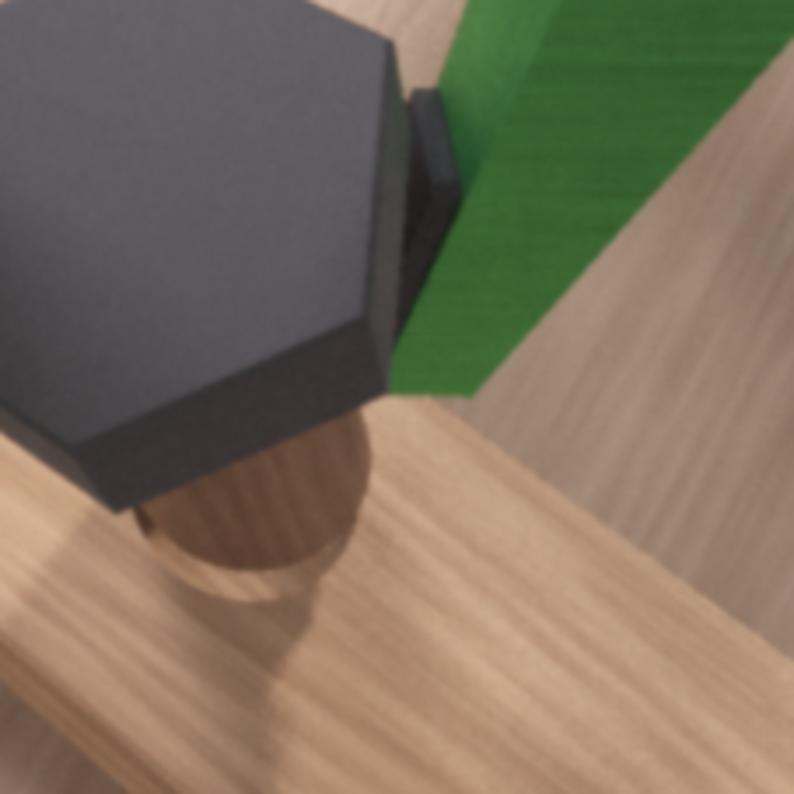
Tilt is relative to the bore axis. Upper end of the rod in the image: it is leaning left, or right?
left

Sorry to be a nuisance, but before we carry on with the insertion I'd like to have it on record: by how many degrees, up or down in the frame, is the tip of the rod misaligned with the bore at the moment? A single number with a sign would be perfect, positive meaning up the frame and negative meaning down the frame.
-1.7°

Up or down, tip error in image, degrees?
Down 1.7°

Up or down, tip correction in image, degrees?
Up 1.7°

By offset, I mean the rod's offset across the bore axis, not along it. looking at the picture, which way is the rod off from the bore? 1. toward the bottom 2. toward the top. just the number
2
